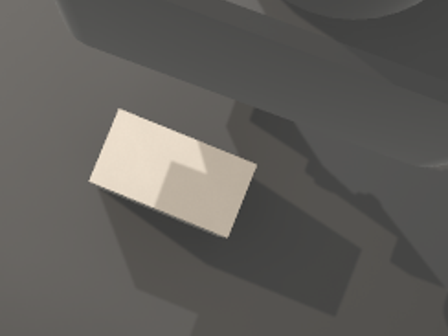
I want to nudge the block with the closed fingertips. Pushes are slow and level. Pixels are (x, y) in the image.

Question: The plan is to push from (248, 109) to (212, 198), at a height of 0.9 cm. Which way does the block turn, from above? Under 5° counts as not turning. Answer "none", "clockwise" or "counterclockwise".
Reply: clockwise
